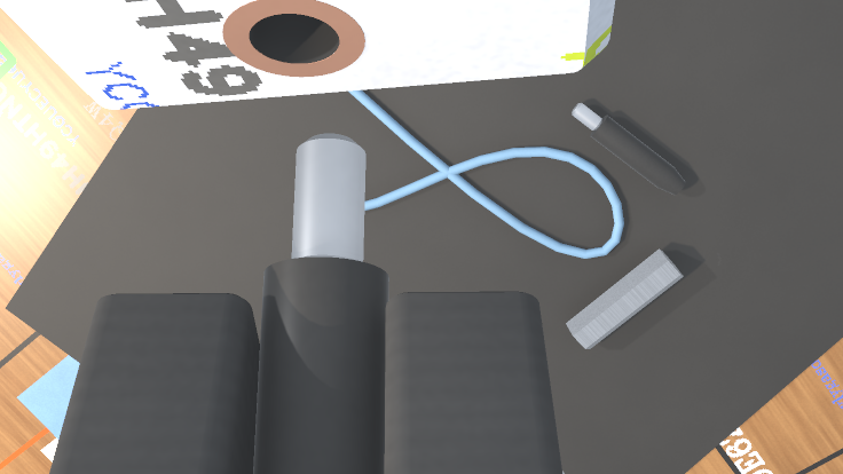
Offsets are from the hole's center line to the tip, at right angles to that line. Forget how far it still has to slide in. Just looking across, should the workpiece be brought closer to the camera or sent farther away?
closer
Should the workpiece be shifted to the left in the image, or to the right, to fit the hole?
It should be shifted to the left.
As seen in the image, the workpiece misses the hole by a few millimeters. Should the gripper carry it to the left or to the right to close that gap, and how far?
To the left, 2.8 mm
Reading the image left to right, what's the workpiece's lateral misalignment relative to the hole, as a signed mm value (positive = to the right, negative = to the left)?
+2.8 mm
